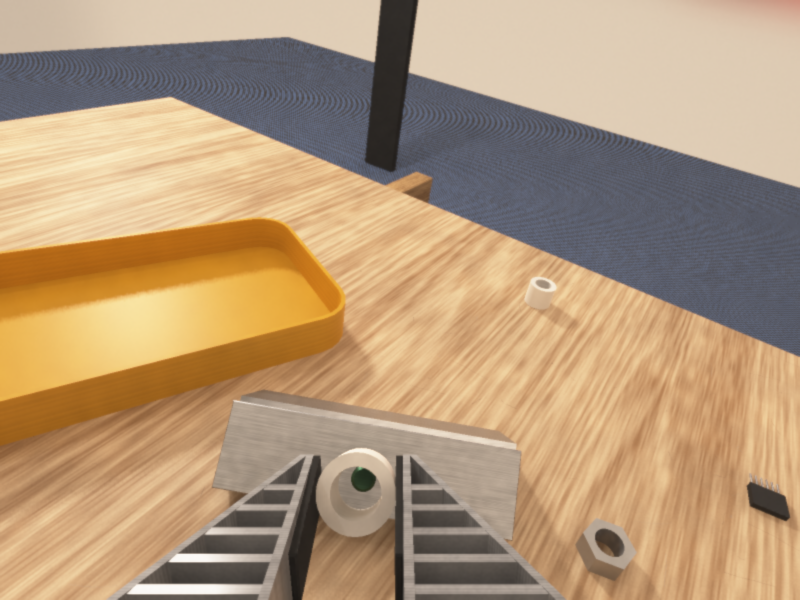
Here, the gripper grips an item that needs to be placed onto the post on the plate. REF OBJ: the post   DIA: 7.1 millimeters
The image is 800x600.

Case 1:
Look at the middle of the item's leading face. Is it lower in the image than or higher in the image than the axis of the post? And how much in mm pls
0 mm
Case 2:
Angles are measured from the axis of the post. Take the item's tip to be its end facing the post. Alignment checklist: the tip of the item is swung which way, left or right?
right
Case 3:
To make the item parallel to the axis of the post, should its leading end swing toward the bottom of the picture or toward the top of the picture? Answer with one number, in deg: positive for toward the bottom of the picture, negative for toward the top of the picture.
1
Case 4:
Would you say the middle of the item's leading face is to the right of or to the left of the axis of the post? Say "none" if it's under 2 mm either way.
none
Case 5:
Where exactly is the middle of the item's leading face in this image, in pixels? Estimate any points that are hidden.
(361, 484)
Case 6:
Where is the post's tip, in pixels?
(363, 479)
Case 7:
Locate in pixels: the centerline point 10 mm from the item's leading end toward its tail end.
(357, 490)
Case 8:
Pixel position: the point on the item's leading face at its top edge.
(361, 448)
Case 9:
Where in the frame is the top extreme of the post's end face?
(363, 469)
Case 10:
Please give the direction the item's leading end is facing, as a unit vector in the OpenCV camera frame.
[0.00, 0.23, 0.97]
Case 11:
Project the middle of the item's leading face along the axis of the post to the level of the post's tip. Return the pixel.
(362, 480)
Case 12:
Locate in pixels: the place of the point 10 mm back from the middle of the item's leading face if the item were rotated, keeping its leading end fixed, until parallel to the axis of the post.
(359, 489)
